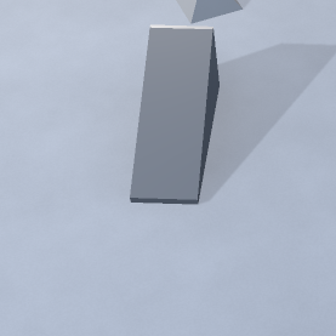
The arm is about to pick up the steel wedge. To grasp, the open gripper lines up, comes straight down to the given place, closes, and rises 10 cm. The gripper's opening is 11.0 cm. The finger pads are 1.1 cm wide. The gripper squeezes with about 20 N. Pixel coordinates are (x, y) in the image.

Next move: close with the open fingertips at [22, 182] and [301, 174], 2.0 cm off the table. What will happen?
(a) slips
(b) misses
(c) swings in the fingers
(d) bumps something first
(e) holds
b
